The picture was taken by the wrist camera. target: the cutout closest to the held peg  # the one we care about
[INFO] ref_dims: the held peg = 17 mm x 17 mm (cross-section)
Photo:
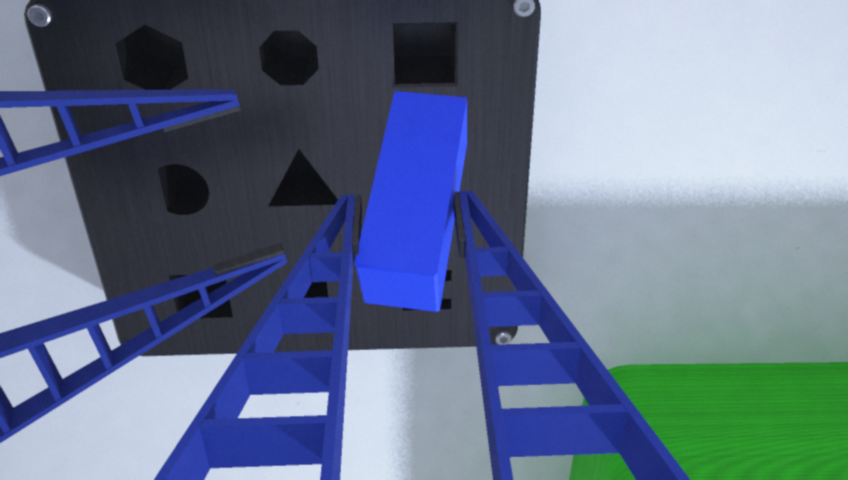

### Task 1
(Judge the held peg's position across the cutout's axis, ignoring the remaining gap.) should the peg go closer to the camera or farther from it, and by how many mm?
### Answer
farther from the camera, 4.4 mm
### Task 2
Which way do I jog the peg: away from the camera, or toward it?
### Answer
away
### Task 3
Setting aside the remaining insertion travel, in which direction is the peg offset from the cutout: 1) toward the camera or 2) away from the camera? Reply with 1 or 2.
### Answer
1
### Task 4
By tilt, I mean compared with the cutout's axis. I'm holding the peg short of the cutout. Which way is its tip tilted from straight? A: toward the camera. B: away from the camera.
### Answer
A
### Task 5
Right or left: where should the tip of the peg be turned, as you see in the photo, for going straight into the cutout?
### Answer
left
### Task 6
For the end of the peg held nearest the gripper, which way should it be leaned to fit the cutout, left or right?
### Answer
right
